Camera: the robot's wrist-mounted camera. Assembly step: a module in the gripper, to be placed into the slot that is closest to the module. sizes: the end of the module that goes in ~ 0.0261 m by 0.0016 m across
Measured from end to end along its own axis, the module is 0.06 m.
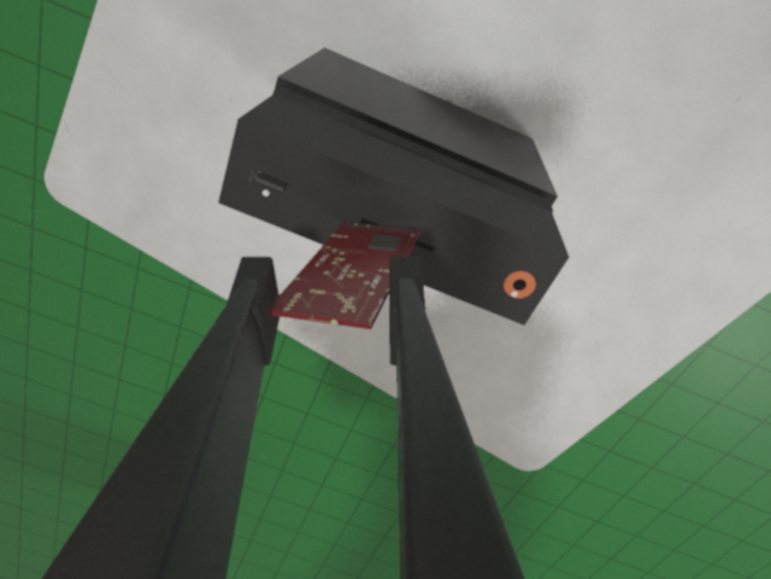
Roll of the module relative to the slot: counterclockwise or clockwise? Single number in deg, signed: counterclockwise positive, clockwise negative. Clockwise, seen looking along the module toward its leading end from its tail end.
+21.2
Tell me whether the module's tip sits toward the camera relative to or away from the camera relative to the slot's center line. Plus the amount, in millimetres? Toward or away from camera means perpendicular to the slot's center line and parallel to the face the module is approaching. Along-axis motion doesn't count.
toward, 2 mm
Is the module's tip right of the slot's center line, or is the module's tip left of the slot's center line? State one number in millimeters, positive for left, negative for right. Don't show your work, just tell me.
+6
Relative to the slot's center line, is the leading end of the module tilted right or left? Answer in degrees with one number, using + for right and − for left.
+7.8
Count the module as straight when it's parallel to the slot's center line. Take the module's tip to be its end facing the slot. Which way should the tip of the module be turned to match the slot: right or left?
Left
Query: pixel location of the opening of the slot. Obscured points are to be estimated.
(397, 235)
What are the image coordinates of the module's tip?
(380, 227)
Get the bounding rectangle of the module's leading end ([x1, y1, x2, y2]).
[343, 221, 419, 234]
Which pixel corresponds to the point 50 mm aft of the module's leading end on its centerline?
(332, 298)
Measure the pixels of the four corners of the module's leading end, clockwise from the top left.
(343, 221), (419, 229), (419, 234), (343, 226)
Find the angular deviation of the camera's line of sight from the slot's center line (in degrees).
25.6 degrees
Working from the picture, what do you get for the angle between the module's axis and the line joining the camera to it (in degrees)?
25.8 degrees
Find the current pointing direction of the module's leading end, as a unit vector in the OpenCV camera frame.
[0.24, -0.46, 0.86]
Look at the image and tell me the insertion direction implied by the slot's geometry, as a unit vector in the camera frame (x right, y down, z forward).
[0.11, -0.51, 0.85]
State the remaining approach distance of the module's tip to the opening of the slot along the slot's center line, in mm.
2 mm
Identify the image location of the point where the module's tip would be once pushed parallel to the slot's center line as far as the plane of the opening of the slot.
(381, 225)
